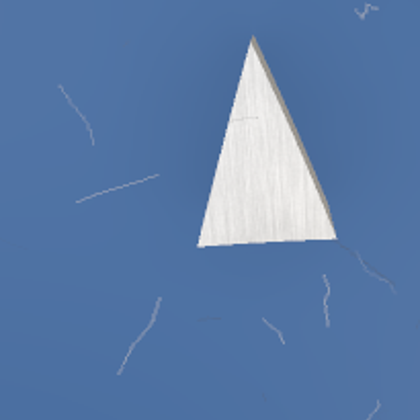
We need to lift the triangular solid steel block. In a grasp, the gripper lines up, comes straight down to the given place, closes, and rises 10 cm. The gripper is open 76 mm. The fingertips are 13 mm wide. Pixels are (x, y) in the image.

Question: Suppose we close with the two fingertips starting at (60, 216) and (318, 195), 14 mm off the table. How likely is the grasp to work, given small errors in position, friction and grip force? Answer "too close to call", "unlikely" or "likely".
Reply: too close to call
